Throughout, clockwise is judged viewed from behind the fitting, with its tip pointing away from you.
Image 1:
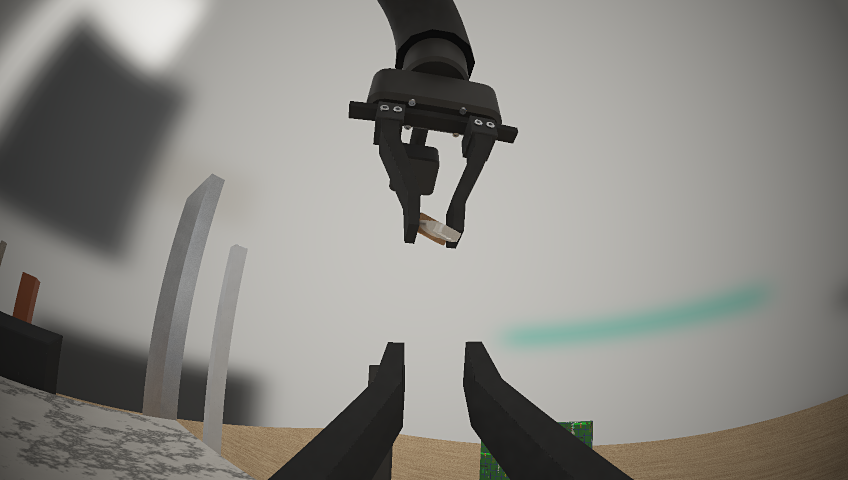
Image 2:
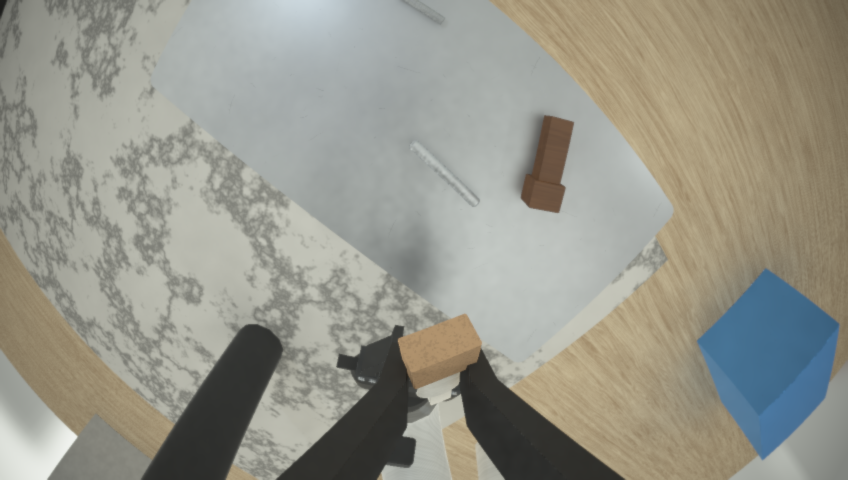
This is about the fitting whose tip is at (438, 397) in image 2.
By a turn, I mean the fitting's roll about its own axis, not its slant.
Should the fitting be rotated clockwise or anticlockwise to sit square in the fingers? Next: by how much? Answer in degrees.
Clockwise, 21°
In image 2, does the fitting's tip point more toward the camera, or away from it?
Away
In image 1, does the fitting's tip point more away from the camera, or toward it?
Toward
